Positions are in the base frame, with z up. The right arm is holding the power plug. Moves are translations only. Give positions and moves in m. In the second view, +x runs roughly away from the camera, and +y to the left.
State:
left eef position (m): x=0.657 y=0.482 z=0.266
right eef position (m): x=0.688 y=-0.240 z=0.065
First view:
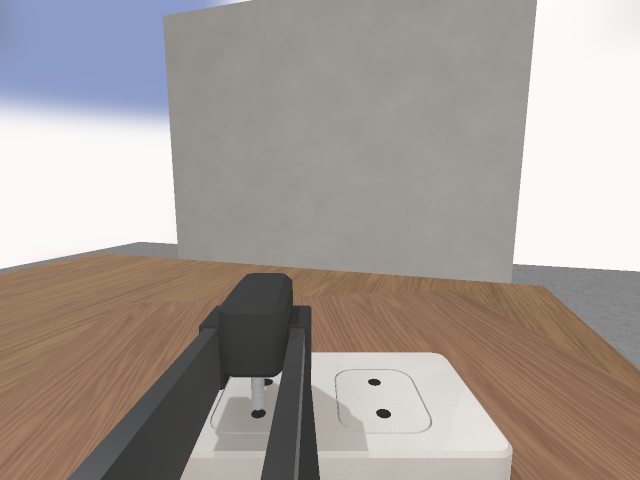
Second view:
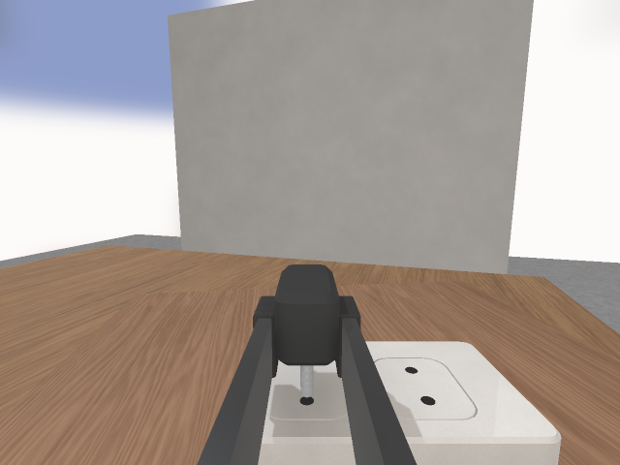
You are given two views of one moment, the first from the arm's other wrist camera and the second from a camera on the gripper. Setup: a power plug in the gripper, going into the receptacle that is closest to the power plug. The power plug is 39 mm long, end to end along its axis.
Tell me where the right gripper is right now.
x=0.688 y=-0.240 z=0.065
